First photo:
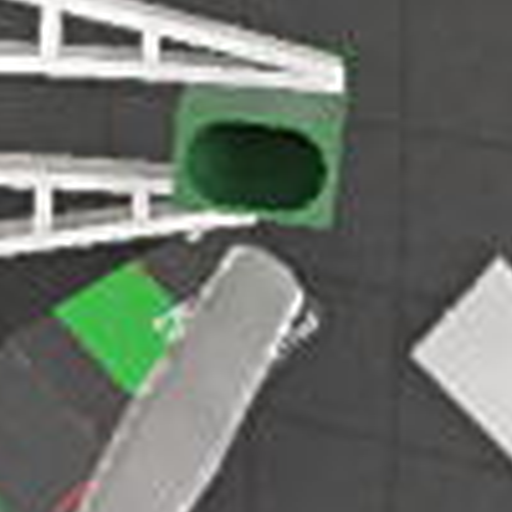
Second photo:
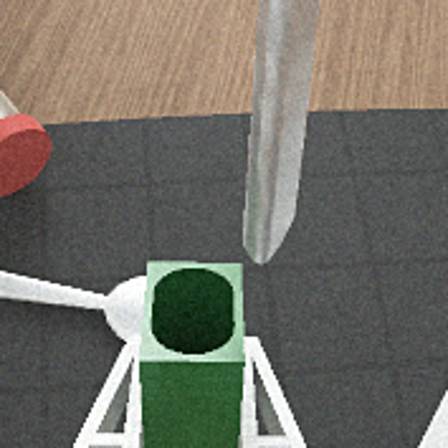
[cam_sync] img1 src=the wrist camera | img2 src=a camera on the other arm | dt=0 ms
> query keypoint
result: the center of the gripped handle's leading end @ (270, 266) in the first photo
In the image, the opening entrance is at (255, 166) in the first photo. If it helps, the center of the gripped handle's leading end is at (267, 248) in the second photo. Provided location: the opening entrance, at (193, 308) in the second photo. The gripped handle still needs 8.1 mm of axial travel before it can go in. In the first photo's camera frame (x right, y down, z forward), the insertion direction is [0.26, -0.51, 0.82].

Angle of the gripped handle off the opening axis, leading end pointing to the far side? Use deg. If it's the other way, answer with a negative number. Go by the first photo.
-1
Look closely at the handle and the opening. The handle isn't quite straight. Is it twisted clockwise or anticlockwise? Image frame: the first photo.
clockwise
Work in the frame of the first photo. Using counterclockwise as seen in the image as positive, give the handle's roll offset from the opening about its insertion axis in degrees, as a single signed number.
-29
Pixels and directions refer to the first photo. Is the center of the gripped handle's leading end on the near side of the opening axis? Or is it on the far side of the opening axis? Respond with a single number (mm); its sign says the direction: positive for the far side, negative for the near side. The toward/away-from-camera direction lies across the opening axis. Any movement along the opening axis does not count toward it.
9.5
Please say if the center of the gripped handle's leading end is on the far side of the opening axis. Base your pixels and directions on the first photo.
yes
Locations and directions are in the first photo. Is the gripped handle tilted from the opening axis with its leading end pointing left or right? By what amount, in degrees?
7° right
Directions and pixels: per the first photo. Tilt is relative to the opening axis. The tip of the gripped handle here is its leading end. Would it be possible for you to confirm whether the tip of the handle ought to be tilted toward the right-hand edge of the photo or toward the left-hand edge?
It ought to be tilted toward the left-hand edge.
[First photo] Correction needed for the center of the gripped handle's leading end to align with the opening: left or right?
left
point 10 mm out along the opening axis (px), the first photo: (247, 192)
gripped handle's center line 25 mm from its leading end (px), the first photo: (224, 346)
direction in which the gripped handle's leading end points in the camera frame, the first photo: [0.37, -0.50, 0.78]
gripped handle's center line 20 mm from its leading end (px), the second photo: (278, 132)
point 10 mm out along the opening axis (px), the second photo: (193, 252)
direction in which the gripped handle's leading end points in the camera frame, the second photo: [0.00, 0.67, 0.74]
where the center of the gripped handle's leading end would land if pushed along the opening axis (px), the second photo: (263, 293)
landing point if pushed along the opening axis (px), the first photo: (275, 243)
